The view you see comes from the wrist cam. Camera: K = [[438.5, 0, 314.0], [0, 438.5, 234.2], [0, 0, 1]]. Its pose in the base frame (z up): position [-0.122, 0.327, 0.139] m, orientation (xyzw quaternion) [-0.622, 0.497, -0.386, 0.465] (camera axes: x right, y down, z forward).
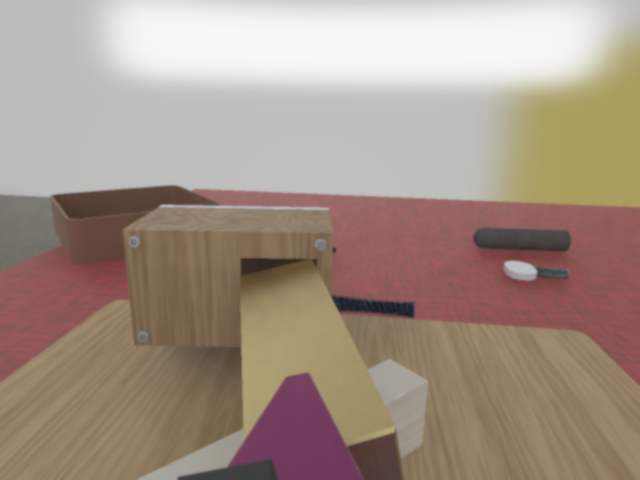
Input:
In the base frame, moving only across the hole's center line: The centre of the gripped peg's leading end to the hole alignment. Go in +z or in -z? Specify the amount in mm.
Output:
+z, 0.7 mm

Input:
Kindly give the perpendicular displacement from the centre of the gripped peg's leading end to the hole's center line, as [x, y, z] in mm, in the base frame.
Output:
[-0.6, 2.6, 0.7]

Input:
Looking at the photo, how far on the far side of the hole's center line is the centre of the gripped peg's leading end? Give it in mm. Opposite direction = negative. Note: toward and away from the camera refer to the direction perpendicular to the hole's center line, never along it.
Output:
0.3

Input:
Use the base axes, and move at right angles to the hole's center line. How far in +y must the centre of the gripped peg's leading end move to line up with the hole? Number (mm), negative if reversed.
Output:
2.6

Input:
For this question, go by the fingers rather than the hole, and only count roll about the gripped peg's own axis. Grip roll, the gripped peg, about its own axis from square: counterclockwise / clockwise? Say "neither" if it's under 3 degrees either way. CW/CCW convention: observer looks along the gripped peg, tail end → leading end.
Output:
neither

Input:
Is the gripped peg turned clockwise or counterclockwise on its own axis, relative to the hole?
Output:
counterclockwise

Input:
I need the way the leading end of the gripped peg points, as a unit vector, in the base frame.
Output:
[0.93, 0.37, 0.01]

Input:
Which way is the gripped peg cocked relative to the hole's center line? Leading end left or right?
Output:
left

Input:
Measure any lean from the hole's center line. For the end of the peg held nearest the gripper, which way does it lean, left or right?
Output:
right

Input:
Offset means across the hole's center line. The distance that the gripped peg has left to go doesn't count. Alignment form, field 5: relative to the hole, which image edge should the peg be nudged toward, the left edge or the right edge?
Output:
Left edge
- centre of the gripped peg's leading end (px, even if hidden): (283, 299)
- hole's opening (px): (278, 293)
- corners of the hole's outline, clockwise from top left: (240, 257), (316, 259), (315, 328), (242, 327)
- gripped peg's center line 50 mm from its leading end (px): (297, 356)
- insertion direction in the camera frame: [-0.01, -0.27, 0.96]
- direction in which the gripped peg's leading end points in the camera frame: [-0.17, -0.27, 0.95]
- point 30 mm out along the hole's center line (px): (273, 322)
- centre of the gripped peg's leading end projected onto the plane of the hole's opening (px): (284, 295)
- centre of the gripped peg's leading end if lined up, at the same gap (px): (278, 297)
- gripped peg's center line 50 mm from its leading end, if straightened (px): (275, 356)
